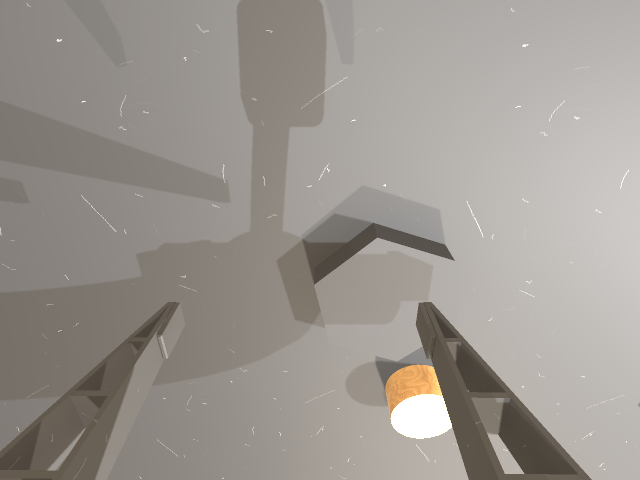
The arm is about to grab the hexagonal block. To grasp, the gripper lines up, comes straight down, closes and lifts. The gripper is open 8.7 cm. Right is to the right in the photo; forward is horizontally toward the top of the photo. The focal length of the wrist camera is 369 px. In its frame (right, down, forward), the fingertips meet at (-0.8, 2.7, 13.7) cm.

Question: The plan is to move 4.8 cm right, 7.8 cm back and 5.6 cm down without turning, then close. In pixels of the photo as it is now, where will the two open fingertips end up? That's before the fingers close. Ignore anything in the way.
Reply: (316, 356) and (461, 357)

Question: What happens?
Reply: A finger catches its edge, and pushes it aside.

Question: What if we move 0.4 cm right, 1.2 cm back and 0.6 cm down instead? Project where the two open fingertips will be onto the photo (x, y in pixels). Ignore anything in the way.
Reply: (201, 327) and (419, 327)

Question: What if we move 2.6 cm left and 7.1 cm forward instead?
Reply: (50, 115) and (355, 113)

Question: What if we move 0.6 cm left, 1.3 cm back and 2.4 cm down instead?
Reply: (192, 301) and (386, 301)

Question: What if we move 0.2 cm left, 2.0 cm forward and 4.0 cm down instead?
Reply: (201, 219) and (397, 218)

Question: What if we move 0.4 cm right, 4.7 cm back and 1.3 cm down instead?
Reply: (219, 374) and (407, 375)

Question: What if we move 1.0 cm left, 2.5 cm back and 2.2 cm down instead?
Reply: (187, 325) and (377, 326)

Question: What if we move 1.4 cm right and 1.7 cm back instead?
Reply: (226, 348) and (447, 348)

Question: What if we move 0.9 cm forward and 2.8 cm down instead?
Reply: (202, 254) and (404, 254)
